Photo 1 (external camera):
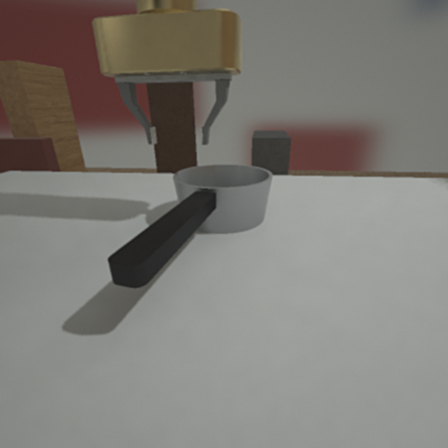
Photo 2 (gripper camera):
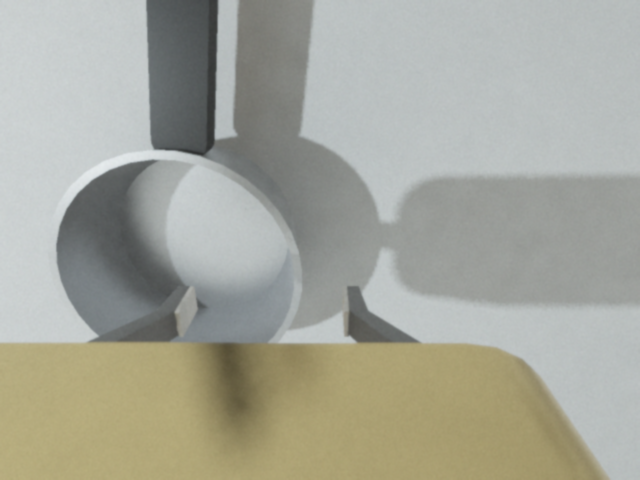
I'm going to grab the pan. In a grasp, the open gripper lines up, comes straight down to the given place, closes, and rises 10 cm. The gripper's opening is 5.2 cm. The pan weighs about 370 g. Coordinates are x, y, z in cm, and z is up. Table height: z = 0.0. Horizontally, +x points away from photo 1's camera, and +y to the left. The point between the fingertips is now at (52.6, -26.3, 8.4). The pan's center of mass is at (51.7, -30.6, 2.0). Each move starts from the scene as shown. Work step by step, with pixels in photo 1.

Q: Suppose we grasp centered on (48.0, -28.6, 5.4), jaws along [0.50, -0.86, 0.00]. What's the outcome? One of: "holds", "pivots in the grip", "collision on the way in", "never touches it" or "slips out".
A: Open fingertips: (172, 187) and (222, 179)
Their height above the table: 5.4 cm
Way in: clear.
Between the pads: nothing. They close 0.3 cm short of it.
Answer: never touches it

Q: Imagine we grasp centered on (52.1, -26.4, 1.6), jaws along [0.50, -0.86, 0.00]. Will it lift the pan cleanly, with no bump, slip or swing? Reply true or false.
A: Open fingertips: (162, 210) and (204, 201)
Their height above the table: 1.6 cm
Way in: clear.
The fingers overlap it by 3.5 cm from their tips.
Width at the pads: 1.0 cm
Once gripped, the pads press on it about 15° from head-on.
Weight: about 370 g
Center of mass: (220, 203), 4.7 cm horizontally from the middle of where it's gripped
That's more twist than the pads can resist.
Answer: false
